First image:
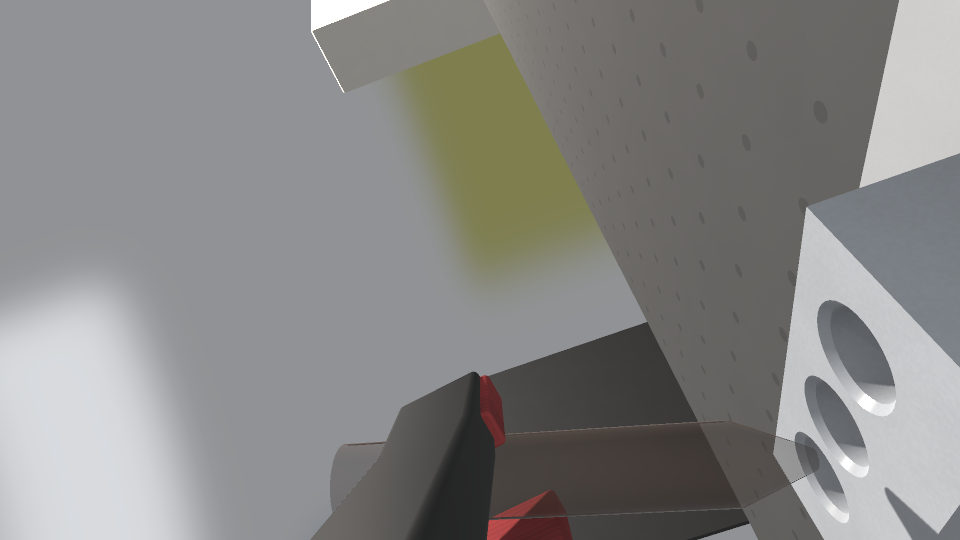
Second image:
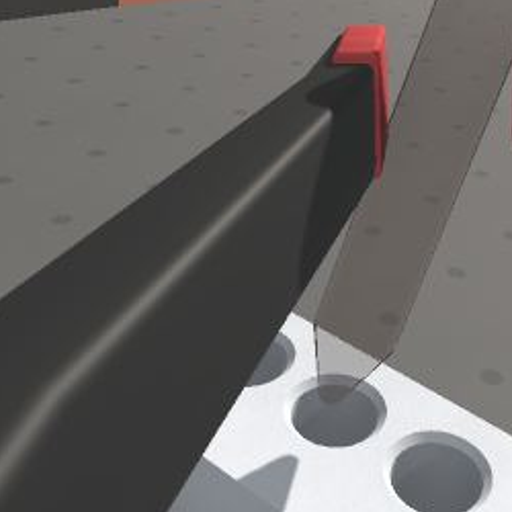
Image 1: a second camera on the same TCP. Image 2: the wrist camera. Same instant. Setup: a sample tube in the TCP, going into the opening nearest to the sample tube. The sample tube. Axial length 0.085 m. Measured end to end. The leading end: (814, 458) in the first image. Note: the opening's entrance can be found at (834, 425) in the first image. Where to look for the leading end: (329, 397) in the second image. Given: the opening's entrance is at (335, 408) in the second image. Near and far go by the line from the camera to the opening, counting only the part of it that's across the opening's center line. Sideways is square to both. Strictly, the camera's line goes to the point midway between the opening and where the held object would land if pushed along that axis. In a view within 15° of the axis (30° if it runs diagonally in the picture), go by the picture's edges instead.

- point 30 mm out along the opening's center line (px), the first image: (674, 476)
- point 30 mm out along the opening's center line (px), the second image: (353, 264)
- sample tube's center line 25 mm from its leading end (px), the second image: (379, 271)
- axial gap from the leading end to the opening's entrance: 7.0 mm
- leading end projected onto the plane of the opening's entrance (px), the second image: (325, 430)
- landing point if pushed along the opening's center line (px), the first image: (854, 446)
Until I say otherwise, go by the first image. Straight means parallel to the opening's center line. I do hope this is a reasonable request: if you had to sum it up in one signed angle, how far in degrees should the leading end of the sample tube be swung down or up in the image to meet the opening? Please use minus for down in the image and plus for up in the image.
+14°
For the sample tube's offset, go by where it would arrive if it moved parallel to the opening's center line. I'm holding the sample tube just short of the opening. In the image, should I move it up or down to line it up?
up
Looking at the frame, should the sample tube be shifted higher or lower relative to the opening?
Higher
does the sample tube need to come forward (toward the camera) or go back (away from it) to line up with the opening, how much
back, 3.8 mm
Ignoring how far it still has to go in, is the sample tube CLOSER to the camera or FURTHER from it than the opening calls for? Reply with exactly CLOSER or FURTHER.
CLOSER
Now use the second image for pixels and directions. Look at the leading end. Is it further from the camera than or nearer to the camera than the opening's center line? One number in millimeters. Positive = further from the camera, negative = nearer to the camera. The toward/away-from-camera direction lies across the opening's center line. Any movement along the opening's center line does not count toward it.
-5.5
